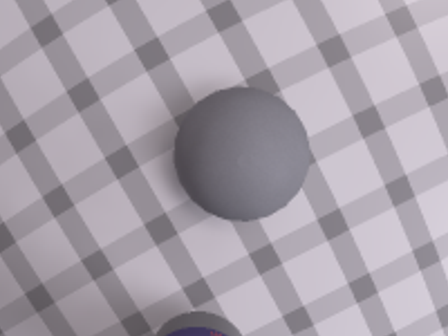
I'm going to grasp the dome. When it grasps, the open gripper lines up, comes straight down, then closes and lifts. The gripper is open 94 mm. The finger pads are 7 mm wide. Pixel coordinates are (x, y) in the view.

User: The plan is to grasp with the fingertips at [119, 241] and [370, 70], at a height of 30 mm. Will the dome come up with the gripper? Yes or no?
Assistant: No
